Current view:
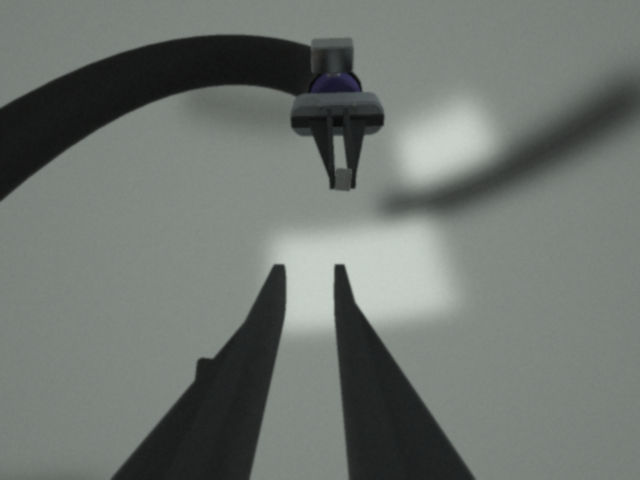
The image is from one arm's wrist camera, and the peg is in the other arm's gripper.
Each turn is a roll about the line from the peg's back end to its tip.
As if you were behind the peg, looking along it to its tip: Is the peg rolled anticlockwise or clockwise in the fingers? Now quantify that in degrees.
anticlockwise, 6.2°
